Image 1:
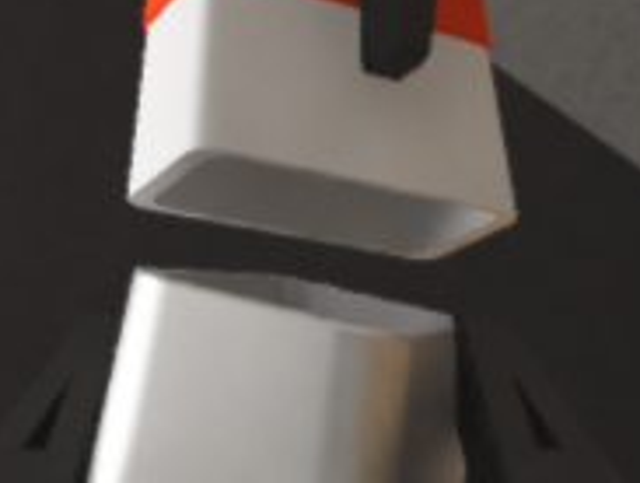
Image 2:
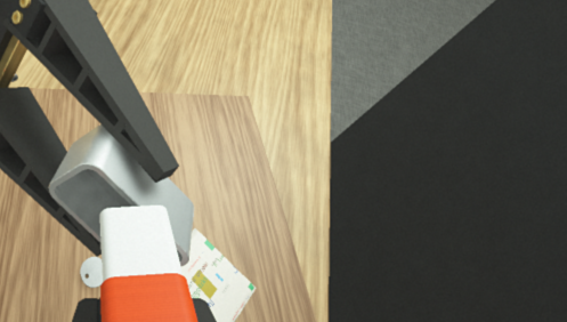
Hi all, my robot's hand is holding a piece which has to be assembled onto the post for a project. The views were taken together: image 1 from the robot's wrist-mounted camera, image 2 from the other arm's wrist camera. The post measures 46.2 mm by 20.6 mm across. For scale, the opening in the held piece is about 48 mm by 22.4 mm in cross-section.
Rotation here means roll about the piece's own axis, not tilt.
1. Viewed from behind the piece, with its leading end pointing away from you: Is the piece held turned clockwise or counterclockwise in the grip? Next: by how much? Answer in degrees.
counterclockwise, 17°
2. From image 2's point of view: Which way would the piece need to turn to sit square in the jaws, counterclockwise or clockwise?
counterclockwise
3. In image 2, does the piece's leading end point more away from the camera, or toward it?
toward
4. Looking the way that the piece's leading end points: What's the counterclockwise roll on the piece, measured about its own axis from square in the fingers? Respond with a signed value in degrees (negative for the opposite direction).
17
